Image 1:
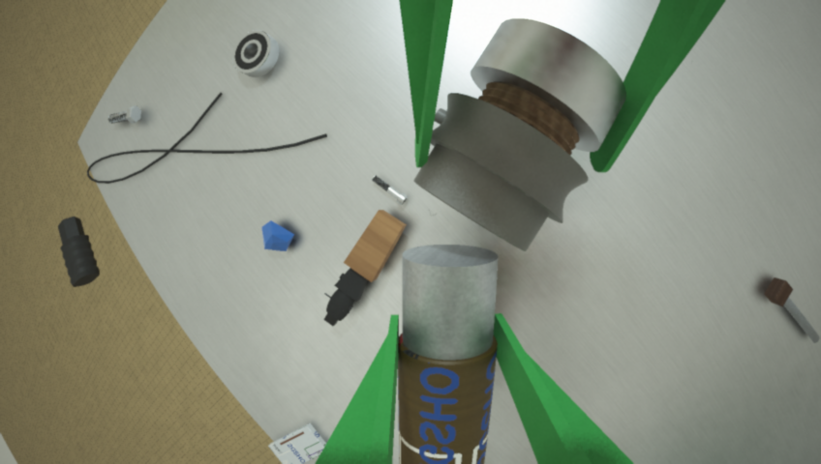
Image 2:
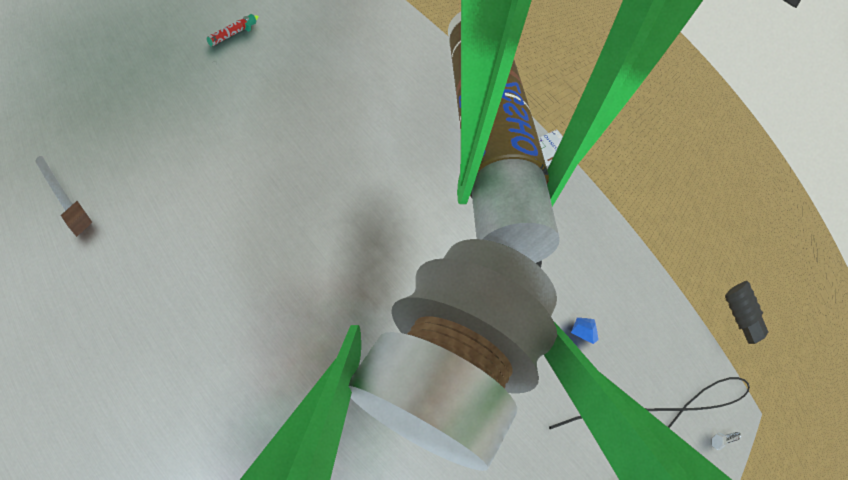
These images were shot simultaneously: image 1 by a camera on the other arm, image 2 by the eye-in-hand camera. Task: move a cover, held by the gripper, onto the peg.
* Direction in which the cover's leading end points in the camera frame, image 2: [0.50, -0.70, 0.52]
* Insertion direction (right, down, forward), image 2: [-0.02, -0.84, 0.54]
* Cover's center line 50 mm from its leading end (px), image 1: (559, 67)
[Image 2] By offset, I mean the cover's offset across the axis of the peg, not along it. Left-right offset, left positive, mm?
7.1 mm
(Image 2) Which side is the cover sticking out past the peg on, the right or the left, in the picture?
left
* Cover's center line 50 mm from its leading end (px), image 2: (415, 428)
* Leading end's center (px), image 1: (469, 215)
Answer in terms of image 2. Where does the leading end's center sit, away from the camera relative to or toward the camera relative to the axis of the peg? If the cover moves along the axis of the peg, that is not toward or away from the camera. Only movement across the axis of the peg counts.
Away
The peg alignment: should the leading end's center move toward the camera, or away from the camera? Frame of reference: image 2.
Toward
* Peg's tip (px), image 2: (518, 246)
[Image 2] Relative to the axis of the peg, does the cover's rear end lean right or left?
Left
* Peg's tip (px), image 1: (450, 254)
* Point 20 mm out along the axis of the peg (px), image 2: (527, 306)
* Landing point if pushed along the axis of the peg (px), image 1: (468, 250)
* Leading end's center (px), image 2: (500, 282)
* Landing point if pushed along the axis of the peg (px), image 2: (496, 254)
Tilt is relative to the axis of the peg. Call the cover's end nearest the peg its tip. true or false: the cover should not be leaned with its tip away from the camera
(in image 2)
true
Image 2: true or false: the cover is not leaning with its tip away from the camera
false
